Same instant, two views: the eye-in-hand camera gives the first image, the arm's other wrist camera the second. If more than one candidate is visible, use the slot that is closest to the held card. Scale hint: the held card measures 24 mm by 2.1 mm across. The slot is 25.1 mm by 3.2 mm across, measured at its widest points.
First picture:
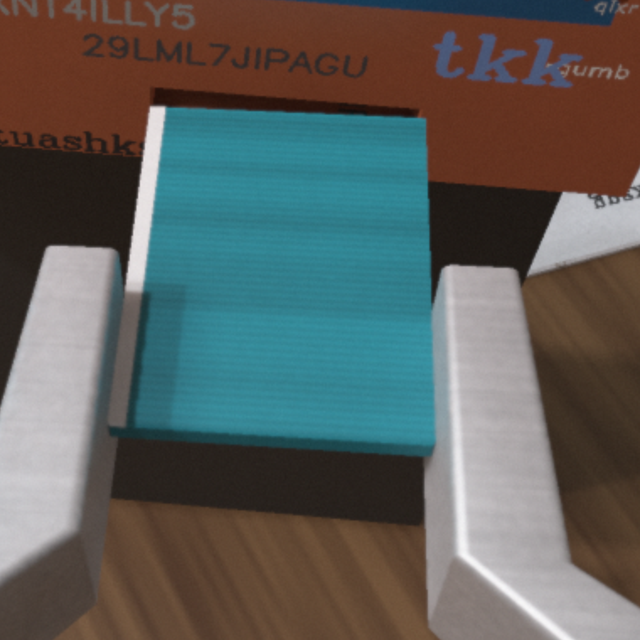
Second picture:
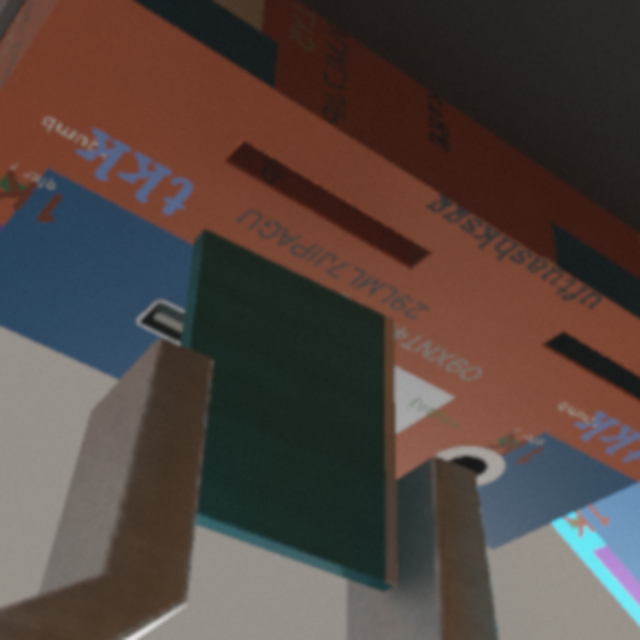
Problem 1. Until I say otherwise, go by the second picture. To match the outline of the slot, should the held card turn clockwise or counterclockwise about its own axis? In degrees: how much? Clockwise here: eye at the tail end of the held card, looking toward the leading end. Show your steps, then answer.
Across its leading end, its midline runs from [199, 232] to [388, 322]
Matched to the slot, that would run from [203, 228] to [383, 326]
So it's rolled about 3° counterclockwise
So: clockwise, 3°
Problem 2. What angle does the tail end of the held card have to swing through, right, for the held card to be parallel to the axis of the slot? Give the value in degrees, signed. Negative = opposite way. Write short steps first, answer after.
Leading end at [297, 279]
30 mm back along its center line: [284, 531]
If it were straight, that would be at [285, 530]
The difference has a component of 1.0 px left
At about 11.2 px/mm, that's 1.0 / 11.2 = 0.1 mm
Its tail end leans asin(0.1 / 30) = 0° that way
So: 0
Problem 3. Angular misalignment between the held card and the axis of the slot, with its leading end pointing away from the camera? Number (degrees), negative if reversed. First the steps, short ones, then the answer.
If it were straight, the held card would be seen about 48° from end-on
It's seen about 48° from end-on
Its tail end leans 48 - 48 = 0°
So: 0
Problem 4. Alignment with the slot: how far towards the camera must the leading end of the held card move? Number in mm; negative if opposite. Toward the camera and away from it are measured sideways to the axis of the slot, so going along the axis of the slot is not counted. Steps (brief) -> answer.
The second picture: leading end at [297, 279], slot at [331, 208]
The first picture: leading end at [286, 119], slot at [284, 110]
Let g be the gap along the axis, d the offset away from the second picture's camera, and s the offset to the right in the second picture
s ≈ -3.3 mm
In the second picture it looks 7.4 mm out along the axis: 0.7 g + 0.72 d + 0.01 s = 7.4
In the first picture it looks 0.7 mm out along the axis: 0.74 g - 0.56 d + 0.38 s = 0.7
Solving: g = 6.0 mm, d = 4.5 mm
So: 4.5
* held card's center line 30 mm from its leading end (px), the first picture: [270, 417]
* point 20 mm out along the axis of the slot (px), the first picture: [275, 284]
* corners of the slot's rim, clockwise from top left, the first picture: [152, 88], [420, 110], [414, 133], [151, 111]
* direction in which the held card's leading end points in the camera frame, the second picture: [0.09, -0.82, 0.57]
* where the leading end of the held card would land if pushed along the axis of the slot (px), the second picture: [299, 237]
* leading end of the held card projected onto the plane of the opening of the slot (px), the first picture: [289, 69]
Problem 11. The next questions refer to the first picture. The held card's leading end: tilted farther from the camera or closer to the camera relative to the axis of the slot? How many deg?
0°
